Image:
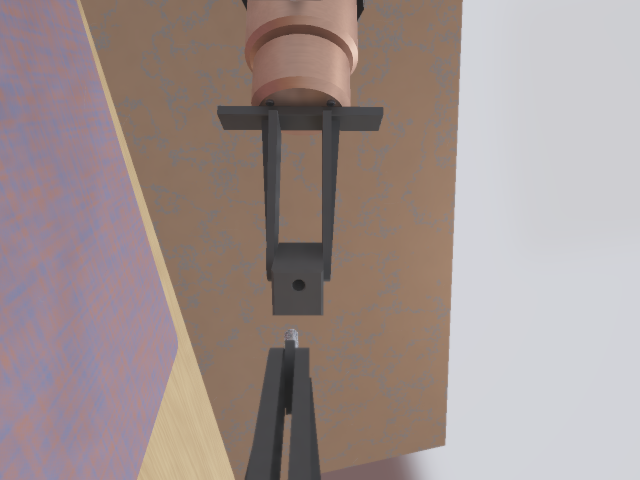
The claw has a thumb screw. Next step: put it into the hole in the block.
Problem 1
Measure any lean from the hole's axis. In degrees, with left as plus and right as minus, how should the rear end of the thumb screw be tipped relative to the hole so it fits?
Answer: +3°
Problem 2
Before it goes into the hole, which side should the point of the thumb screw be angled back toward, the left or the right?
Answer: It should be angled back toward the right.
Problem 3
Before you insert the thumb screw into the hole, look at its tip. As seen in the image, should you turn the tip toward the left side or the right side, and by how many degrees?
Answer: The right side, 3 degrees
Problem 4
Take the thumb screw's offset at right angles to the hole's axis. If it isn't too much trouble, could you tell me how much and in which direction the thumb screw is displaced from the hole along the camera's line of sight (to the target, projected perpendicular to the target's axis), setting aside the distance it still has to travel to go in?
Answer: 2 mm toward the camera
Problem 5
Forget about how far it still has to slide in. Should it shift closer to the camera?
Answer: No
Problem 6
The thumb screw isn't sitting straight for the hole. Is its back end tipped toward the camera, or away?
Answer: Toward
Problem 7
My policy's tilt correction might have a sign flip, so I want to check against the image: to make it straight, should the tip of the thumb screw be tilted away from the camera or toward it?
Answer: The tip should be tilted toward the camera.
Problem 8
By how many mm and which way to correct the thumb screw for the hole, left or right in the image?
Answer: 1 mm right
